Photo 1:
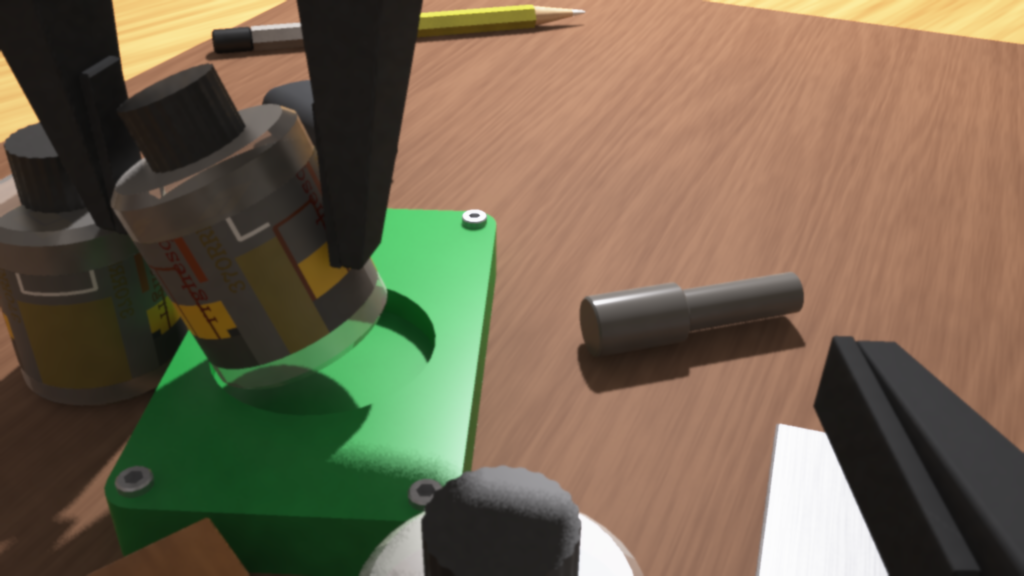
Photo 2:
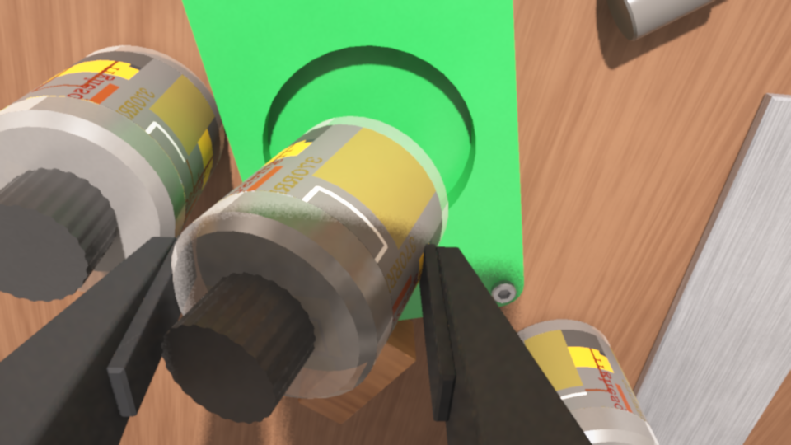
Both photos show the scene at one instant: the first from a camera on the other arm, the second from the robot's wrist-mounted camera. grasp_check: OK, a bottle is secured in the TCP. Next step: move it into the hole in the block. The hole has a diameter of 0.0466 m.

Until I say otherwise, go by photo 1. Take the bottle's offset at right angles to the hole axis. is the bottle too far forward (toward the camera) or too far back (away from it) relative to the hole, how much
too far forward, 6.0 mm
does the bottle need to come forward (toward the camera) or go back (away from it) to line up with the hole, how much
back, 6.0 mm
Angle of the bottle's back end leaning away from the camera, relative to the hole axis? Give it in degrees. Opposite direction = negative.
9
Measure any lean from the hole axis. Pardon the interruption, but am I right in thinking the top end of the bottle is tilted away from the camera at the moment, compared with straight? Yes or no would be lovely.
Yes
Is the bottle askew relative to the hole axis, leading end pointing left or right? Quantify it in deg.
right, 20°
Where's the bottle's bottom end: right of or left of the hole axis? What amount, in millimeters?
left, 3.2 mm
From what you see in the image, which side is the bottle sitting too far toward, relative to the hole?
The left
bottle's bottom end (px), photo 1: (306, 336)
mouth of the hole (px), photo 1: (323, 342)
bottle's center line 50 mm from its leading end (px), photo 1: (179, 112)
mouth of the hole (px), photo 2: (369, 153)
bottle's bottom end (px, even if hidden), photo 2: (368, 194)
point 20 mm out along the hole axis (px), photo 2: (369, 197)
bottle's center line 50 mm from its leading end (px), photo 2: (237, 351)
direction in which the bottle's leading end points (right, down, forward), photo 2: [0.35, -0.50, 0.79]
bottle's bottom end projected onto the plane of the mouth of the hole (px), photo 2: (368, 180)
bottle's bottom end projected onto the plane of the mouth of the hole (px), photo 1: (310, 361)
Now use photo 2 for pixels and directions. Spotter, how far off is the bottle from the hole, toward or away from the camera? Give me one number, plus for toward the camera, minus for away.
-6.8 mm
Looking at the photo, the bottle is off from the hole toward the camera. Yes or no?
No
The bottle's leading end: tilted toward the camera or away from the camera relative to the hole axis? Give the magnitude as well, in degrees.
toward, 1°
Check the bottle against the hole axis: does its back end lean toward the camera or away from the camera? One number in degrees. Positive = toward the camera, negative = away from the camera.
-1
